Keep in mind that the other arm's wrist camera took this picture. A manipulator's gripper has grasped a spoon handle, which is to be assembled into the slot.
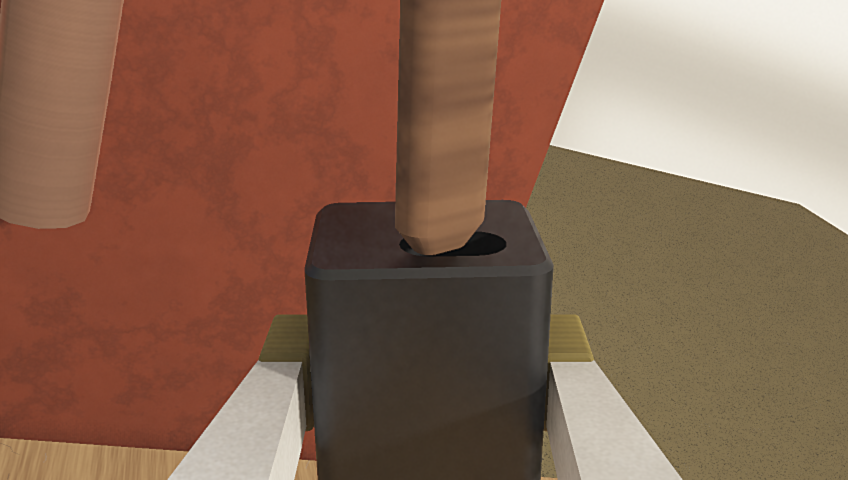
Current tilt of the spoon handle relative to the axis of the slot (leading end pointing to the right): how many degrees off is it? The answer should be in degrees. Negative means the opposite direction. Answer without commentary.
-3
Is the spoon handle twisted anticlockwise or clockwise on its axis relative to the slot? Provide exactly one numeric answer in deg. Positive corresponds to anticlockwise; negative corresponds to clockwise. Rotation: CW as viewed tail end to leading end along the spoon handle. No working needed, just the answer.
30
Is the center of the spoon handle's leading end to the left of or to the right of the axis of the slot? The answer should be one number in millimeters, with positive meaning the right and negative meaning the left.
-2.2
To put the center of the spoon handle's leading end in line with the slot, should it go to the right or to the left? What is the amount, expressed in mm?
right, 2.2 mm
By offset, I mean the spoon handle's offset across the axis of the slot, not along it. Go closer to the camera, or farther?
Farther.
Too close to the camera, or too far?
Too close.
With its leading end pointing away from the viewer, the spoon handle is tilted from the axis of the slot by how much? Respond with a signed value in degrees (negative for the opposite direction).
5
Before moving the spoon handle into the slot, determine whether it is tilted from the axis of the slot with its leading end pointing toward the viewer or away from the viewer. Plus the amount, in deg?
away, 5°
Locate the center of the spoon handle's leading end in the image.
(438, 244)
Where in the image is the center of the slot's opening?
(453, 243)
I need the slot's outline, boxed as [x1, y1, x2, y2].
[399, 231, 506, 256]
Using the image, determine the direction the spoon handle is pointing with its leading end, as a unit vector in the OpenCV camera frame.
[-0.04, 0.89, 0.46]
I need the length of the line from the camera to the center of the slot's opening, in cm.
12.9 cm
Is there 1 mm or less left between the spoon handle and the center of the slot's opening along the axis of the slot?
yes
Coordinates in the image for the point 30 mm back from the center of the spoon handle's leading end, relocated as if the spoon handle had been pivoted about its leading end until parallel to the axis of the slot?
(439, 45)
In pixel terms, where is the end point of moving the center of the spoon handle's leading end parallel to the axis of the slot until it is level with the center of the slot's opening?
(438, 247)
